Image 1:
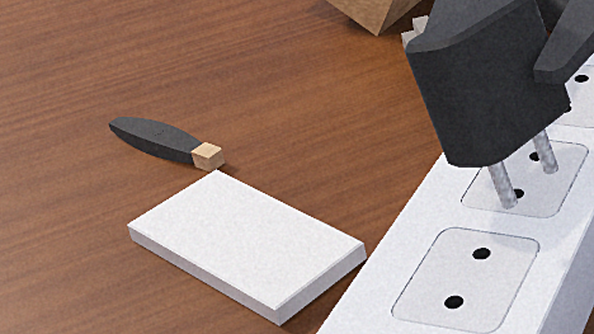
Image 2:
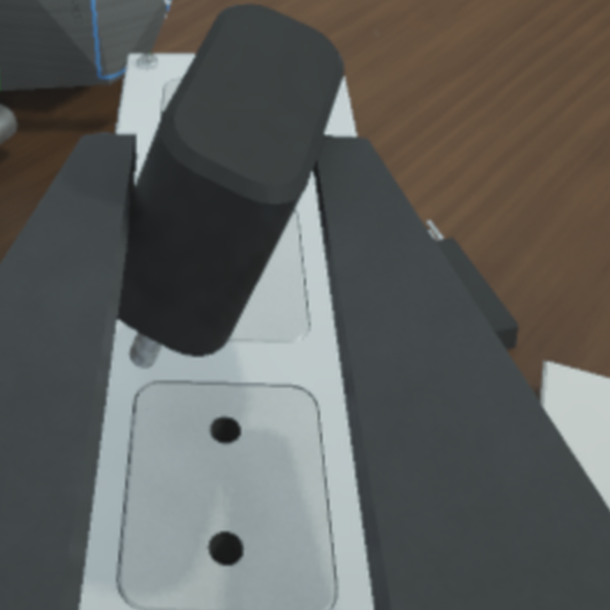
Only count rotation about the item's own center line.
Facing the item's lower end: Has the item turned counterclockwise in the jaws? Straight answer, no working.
Yes

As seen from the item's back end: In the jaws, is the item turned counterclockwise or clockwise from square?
Clockwise

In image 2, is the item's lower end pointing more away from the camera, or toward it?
Away

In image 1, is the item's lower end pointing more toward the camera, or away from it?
Away
